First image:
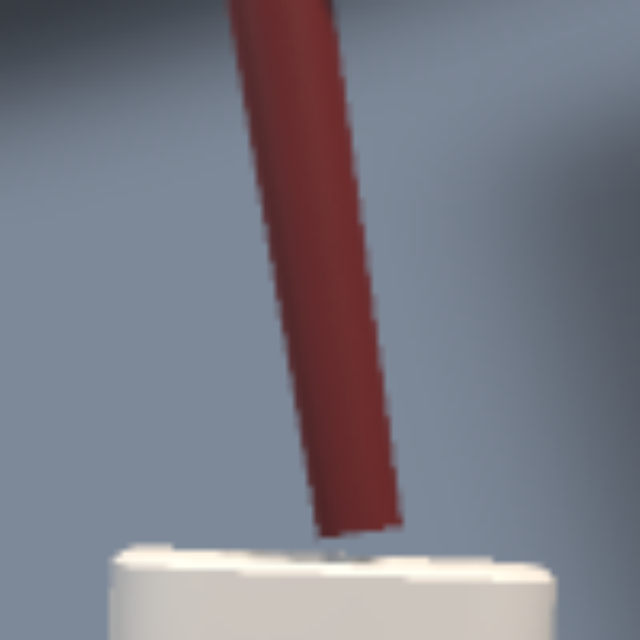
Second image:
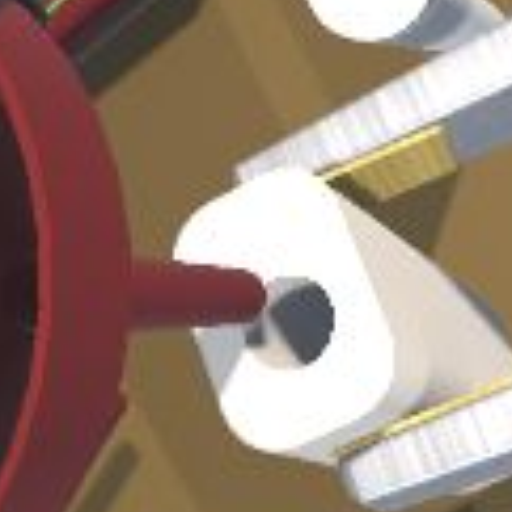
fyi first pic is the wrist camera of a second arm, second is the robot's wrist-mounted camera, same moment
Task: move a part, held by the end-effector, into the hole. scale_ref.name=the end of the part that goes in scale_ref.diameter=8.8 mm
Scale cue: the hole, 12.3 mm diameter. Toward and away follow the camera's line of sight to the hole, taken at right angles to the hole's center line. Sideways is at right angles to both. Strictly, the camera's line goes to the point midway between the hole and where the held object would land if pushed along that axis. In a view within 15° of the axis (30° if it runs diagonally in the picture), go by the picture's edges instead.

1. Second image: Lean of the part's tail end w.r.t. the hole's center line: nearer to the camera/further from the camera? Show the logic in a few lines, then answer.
Tip at (239, 296)
50 mm back along its center line: (31, 291)
If it were straight, that would be at (8, 194)
The difference has a component of 54.9 px nearer to the camera
At about 8.67 px/mm, that's 54.9 / 8.67 = 6.3 mm
Its tail end leans asin(6.3 / 50) = 7° that way, so its tip points further from the camera
Final answer: nearer
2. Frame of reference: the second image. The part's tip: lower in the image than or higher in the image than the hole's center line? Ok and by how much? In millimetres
higher, 0.5 mm
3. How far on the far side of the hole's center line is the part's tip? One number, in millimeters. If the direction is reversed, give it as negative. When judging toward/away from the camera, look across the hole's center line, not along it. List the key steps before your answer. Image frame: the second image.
The second image: tip at (239, 296), hole at (288, 322)
The first image: tip at (360, 532), hole at (297, 557)
Let g be the gap along the axis, d the offset away from the second image's camera, and s the offset downward in the second image
s ≈ -0.5 mm
In the second image it looks 6.8 mm out along the axis: 0.43 g + 0.9 d = 6.8
In the first image it looks 2.3 mm out along the axis: 1.0 g + 0.02 d + 0.02 s = 2.3
Solving: g = 2.2 mm, d = 6.5 mm
Final answer: 6.5
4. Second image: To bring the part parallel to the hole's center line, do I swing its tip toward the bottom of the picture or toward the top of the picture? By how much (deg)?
down, 8°
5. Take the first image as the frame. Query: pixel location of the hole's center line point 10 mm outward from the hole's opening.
(302, 431)
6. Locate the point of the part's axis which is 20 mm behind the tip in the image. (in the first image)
(323, 287)
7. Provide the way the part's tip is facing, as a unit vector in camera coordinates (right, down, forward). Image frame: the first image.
[0.15, 0.99, 0.05]
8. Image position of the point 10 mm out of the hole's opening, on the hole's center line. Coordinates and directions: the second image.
(254, 307)
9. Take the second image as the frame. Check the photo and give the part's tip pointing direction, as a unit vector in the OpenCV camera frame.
[0.39, -0.09, 0.92]
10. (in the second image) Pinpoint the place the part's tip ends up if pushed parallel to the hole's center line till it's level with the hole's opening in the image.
(247, 299)
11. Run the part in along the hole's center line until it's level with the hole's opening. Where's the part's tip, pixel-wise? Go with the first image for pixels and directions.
(359, 558)
